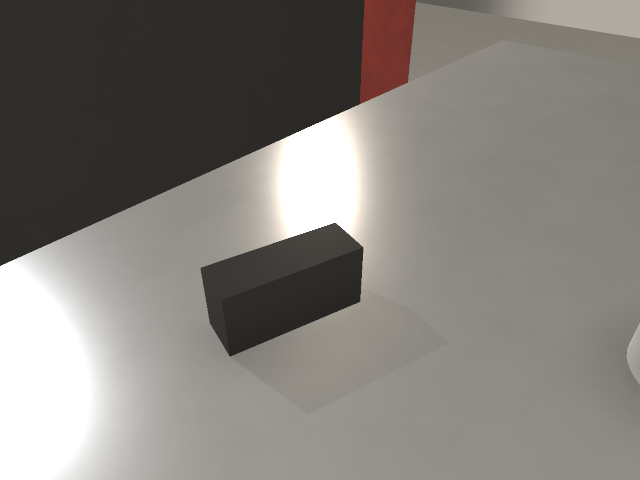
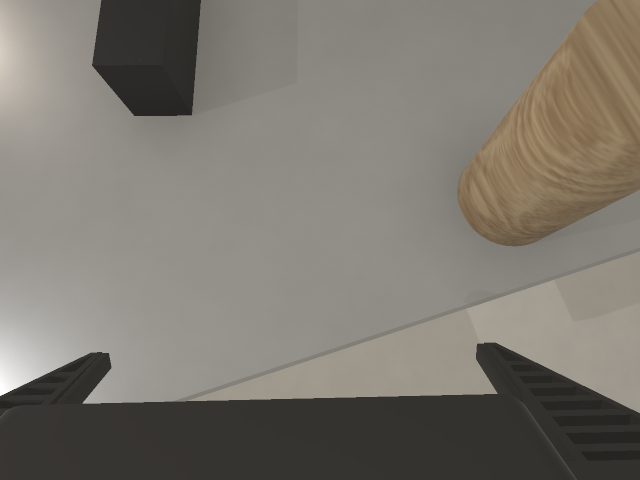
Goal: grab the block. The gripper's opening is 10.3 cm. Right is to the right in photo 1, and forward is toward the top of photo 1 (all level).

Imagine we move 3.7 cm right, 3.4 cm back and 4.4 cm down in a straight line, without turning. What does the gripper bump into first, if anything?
Nothing
